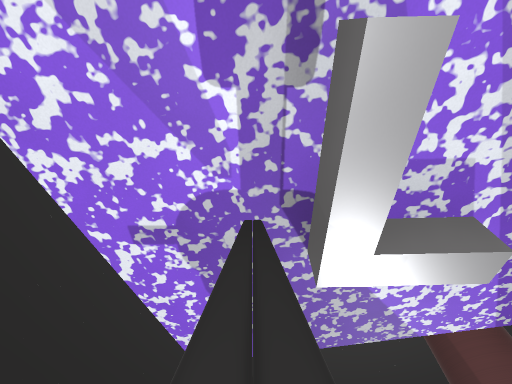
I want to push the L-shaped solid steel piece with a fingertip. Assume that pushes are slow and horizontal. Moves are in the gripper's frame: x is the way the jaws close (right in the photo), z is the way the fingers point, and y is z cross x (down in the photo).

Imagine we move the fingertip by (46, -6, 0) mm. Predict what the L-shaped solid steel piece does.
It slides along with almost no turn.

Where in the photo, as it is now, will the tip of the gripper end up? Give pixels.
(367, 218)

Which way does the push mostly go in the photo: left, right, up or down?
right

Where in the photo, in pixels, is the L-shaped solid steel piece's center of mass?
(380, 209)

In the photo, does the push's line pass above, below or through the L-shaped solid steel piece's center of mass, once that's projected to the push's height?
Through it

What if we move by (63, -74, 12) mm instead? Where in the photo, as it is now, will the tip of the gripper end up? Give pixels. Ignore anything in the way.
(474, 7)

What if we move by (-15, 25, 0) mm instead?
(221, 270)

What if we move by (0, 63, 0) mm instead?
(252, 314)
